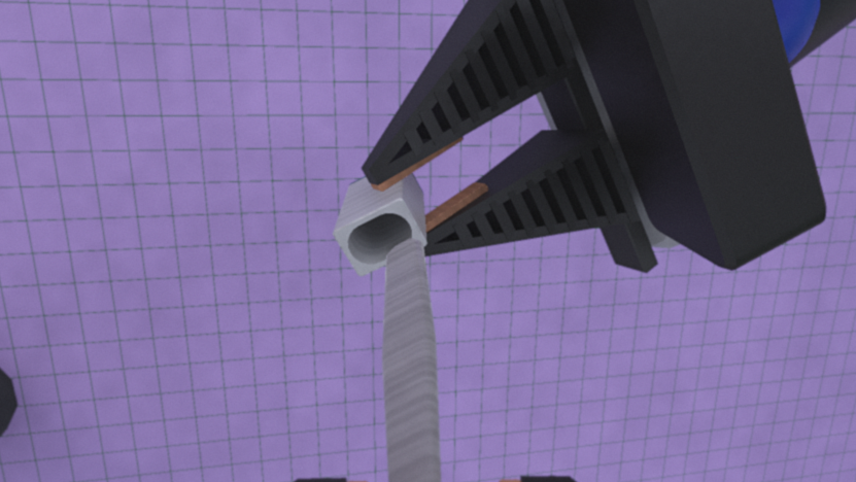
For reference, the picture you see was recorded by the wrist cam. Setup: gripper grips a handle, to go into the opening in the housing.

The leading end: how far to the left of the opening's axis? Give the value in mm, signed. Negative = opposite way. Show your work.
Leading end at x=404, y=245, opening at x=380, y=239
Gap along the axis ≈ 11.1 mm
Pushed straight in, it lands at x=405, y=226
Its miss has a component of 23.9 px right
Scale that way ≈ 4.44 px/mm
Offset = 23.9 / 4.44 = 5.4 mm
Final answer: -5.4

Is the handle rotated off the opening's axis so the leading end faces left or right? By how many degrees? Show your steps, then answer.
Leading end at x=404, y=245
50 mm back along its center line: x=410, y=381
If it were straight, that would be at x=400, y=398
The difference has a component of 8.6 px right
At about 7.94 px/mm, that's 8.6 / 7.94 = 1.1 mm
Its rear end leans asin(1.1 / 50) = 1° that way, so its leading end points left
Final answer: left, 1°

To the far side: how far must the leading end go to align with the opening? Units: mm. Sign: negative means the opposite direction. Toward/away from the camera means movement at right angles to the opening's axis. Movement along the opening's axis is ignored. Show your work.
Leading end at x=404, y=245, opening at x=380, y=239
Gap along the axis ≈ 11.1 mm
Pushed straight in, it lands at x=405, y=226
Its miss has a component of 14.2 px to the near side
Scale that way ≈ 4.12 px/mm
Offset = 14.2 / 4.12 = 3.4 mm
Final answer: 3.4

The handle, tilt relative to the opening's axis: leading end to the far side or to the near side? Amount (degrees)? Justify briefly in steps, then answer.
Leading end at x=404, y=245
50 mm back along its center line: x=410, y=381
If it were straight, that would be at x=400, y=398
The difference has a component of 16.7 px to the near side
At about 6.64 px/mm, that's 16.7 / 6.64 = 2.5 mm
Its rear end leans asin(2.5 / 50) = 3° that way, so its leading end points to the far side
Final answer: far side, 3°
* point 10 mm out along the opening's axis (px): x=377, y=256
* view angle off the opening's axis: 22°
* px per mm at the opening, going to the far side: 4.1
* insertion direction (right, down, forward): [-0.04, -0.36, 0.93]
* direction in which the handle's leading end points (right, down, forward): [-0.07, -0.31, 0.95]
